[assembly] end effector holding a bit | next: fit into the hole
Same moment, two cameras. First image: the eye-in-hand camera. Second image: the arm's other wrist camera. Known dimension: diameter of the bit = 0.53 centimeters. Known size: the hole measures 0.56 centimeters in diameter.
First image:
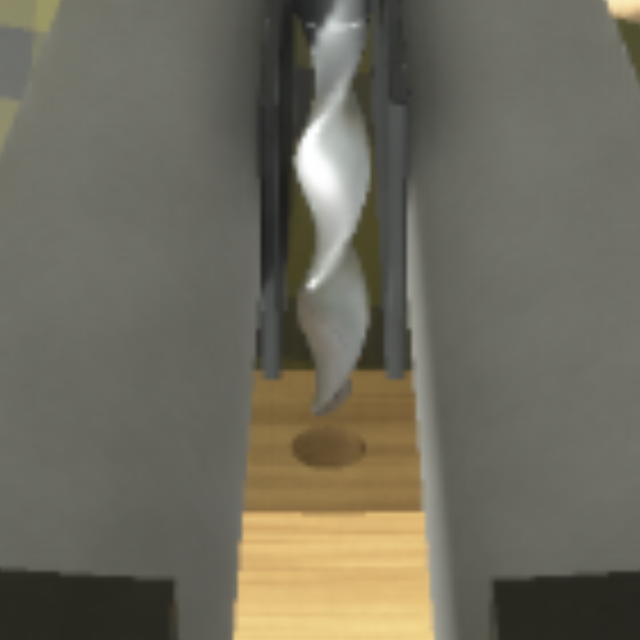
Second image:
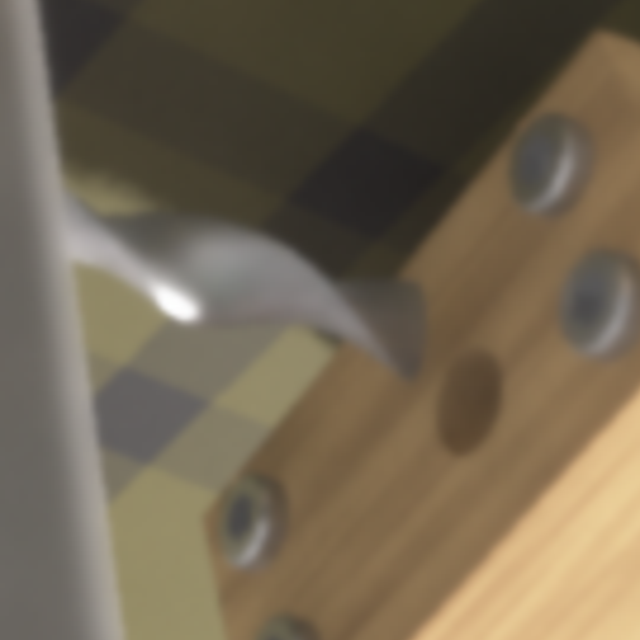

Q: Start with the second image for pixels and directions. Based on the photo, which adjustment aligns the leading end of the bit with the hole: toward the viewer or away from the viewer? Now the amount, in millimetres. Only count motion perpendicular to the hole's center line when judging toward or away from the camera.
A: toward, 2 mm
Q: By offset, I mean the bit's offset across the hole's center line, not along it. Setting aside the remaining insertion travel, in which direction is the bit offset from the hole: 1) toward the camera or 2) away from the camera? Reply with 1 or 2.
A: 2
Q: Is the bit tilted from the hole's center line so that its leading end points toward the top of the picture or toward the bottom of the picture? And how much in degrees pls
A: up, 1°
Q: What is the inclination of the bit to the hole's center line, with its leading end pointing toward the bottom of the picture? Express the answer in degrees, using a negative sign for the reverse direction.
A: -1
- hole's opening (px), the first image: (328, 447)
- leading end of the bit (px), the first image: (331, 396)
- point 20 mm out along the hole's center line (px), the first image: (327, 235)
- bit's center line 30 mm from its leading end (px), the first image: (333, 68)
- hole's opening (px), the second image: (469, 400)
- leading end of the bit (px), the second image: (413, 331)
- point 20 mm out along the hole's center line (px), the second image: (116, 292)
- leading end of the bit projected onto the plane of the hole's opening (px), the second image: (454, 344)
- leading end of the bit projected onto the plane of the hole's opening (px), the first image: (331, 420)
